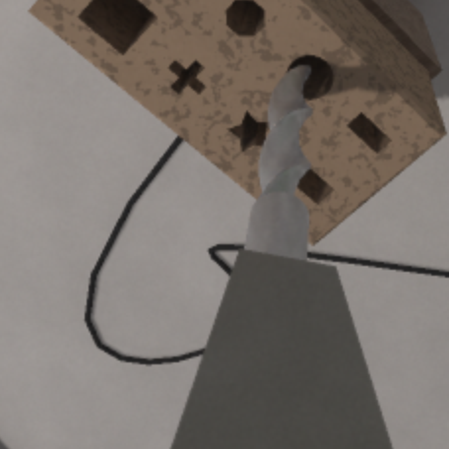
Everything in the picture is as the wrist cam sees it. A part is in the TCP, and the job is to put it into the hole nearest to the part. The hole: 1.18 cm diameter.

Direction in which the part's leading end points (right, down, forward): [-0.01, -0.49, 0.87]
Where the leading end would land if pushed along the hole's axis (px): (294, 78)
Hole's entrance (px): (309, 77)
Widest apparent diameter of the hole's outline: 48 px
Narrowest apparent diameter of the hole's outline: 45 px
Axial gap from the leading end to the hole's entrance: 0.2 mm
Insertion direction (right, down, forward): [-0.01, -0.49, 0.87]
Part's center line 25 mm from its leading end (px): (289, 121)
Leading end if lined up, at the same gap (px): (309, 78)
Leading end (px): (294, 78)
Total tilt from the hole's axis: 0.0 deg
